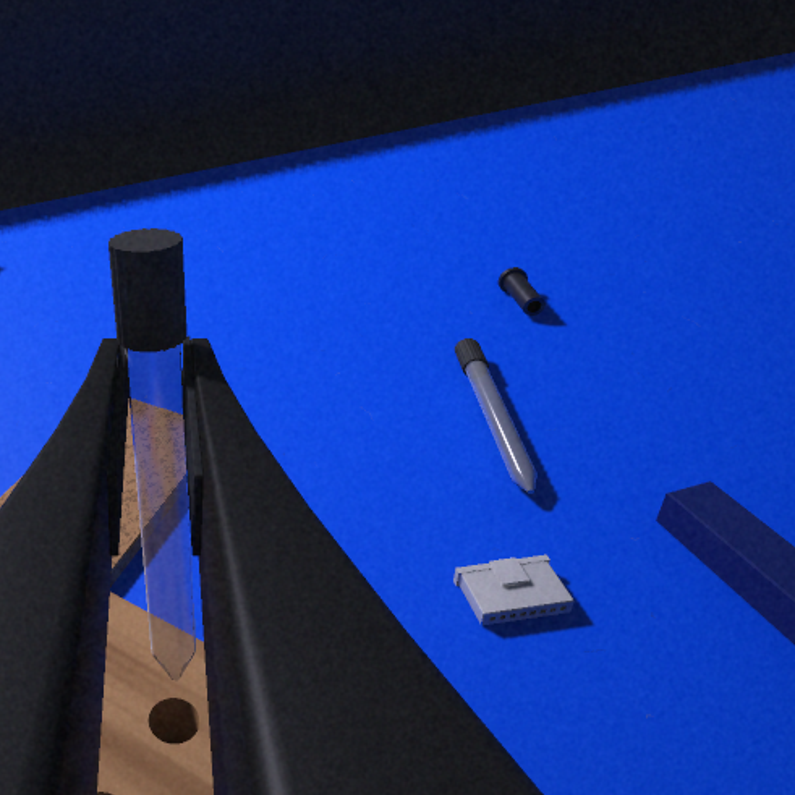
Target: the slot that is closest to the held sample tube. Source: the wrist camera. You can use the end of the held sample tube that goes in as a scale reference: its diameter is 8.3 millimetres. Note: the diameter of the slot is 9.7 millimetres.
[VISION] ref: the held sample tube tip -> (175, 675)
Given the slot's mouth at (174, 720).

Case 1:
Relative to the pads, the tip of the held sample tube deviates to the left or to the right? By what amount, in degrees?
3° right
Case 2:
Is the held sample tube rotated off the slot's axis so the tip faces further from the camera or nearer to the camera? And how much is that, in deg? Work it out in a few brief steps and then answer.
Tip at (175, 675)
50 mm back along its center line: (160, 453)
If it were straight, that would be at (179, 452)
The difference has a component of 0.5 px nearer to the camera
At about 3.61 px/mm, that's 0.5 / 3.61 = 0.1 mm
Its tail end leans asin(0.1 / 50) = 0° that way
So: 0°
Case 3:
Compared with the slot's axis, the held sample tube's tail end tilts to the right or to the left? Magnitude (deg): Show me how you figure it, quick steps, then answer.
Tip at (175, 675)
50 mm back along its center line: (160, 453)
If it were straight, that would be at (179, 452)
The difference has a component of 19.0 px to the left
At about 6.29 px/mm, that's 19.0 / 6.29 = 3.0 mm
Its tail end leans asin(3.0 / 50) = 3° that way, so its tip points to the right
So: 3° left
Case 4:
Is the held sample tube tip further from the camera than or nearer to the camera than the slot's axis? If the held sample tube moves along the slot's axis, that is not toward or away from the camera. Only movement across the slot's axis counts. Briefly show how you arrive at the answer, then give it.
Tip at (175, 675), slot at (174, 720)
Gap along the axis ≈ 9.1 mm
Pushed straight in, it lands at (174, 709)
Its miss has a component of 10.9 px further from the camera
Scale that way ≈ 4.67 px/mm
Offset = 10.9 / 4.67 = 2.3 mm
So: further
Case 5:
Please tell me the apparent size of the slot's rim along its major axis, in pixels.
51
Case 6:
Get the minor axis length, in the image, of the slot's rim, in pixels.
46
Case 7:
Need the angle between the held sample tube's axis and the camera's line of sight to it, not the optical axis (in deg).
40
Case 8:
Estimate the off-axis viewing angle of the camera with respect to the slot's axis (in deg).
37
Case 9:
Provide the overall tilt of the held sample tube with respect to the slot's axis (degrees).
3
